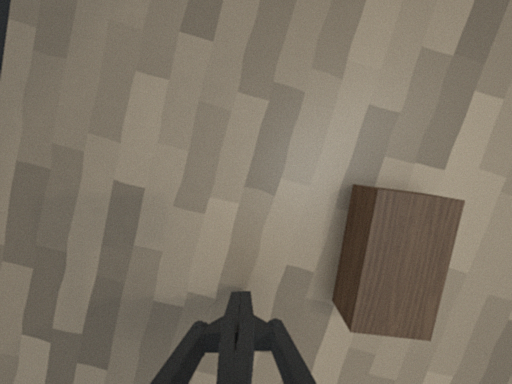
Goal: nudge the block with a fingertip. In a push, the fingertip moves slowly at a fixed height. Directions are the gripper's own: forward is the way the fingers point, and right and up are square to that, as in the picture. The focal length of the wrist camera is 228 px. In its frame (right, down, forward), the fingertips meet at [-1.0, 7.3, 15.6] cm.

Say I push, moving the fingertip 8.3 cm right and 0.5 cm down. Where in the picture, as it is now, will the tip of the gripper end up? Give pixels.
[362, 302]

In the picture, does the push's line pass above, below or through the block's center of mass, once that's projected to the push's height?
Below it

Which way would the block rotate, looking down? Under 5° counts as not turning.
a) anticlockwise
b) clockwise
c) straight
a
